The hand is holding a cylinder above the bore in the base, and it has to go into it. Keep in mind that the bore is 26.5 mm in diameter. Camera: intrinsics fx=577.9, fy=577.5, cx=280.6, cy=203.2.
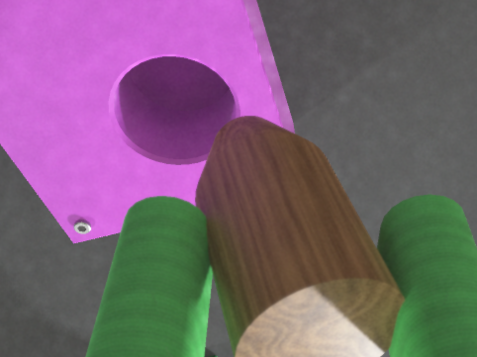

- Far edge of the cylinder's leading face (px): x=243, y=169

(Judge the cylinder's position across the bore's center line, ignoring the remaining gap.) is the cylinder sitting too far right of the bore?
yes

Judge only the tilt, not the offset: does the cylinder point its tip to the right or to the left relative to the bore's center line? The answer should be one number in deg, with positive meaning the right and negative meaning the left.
-12

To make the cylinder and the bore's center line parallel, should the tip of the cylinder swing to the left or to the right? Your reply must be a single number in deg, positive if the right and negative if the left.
12

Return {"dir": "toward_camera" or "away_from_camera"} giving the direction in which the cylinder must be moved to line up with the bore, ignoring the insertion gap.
{"dir": "away_from_camera"}

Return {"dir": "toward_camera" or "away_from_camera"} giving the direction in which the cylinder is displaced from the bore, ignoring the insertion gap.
{"dir": "toward_camera"}
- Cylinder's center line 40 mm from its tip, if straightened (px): x=250, y=307
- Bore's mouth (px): x=175, y=113
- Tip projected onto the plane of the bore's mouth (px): x=244, y=99

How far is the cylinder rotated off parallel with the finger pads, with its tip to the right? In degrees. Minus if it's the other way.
-15
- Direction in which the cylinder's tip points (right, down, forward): [-0.27, -0.65, 0.71]
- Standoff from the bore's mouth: 16 mm
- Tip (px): x=245, y=143
